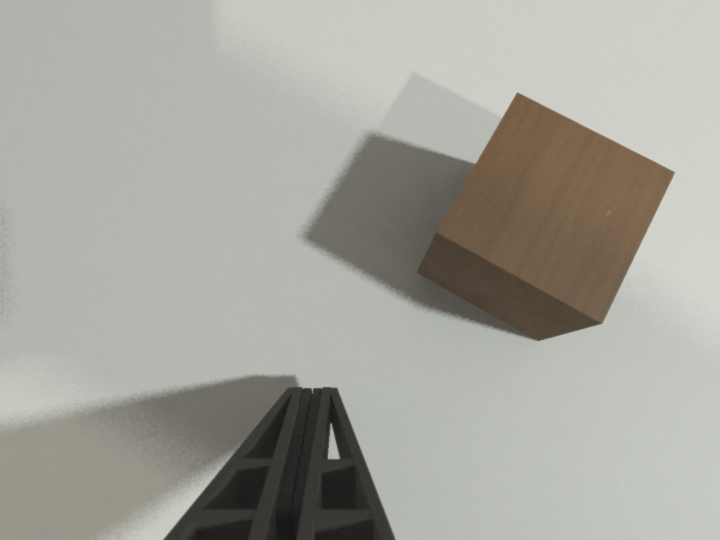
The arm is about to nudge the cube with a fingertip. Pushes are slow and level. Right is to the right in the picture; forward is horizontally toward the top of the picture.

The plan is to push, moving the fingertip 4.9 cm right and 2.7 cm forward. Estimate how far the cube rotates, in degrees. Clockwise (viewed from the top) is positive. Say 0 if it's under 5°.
-30
